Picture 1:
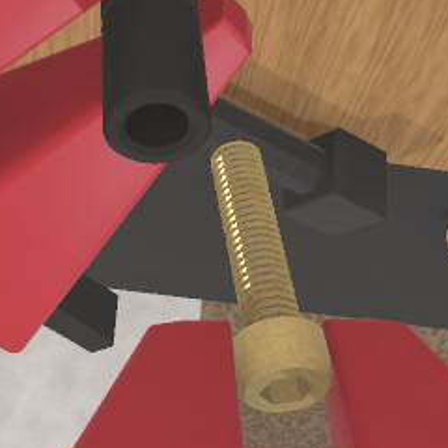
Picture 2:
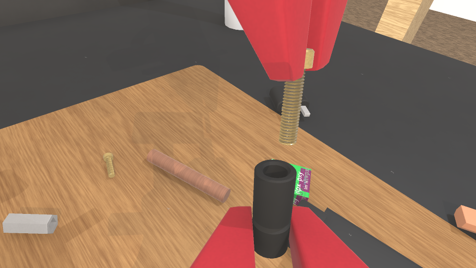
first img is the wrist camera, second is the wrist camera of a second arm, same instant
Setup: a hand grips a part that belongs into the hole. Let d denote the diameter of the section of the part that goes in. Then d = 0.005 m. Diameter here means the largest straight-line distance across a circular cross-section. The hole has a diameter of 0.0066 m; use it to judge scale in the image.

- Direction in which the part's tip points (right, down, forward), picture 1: [-0.09, -0.69, 0.72]
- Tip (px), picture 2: (287, 142)
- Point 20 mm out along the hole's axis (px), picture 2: (281, 95)

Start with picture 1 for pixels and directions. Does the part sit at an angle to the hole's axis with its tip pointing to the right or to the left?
Left

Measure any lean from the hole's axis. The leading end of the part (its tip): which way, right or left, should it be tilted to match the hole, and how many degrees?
Right, 4°
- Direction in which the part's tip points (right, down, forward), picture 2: [-0.04, 0.93, 0.37]
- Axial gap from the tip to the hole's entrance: 4.9 mm
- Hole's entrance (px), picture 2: (275, 169)

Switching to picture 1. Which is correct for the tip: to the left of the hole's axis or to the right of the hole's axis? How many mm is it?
Right, 7.3 mm

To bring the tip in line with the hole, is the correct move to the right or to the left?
Left
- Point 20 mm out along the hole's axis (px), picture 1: (168, 302)
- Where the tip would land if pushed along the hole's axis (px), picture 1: (230, 120)
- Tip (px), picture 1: (235, 157)
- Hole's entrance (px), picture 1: (157, 130)
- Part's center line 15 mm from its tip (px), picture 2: (293, 87)
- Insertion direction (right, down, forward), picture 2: [-0.01, 0.90, 0.43]
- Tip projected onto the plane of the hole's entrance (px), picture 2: (285, 157)

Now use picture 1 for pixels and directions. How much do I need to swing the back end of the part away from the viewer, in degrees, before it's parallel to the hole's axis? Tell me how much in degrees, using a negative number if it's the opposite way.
0
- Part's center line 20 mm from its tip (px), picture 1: (275, 340)

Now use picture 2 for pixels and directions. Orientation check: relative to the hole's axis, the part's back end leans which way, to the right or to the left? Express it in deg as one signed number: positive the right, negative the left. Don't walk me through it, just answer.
+1

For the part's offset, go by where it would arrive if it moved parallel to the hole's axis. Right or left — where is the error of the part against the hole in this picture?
Right

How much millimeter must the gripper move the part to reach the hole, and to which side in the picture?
2.5 mm to the left
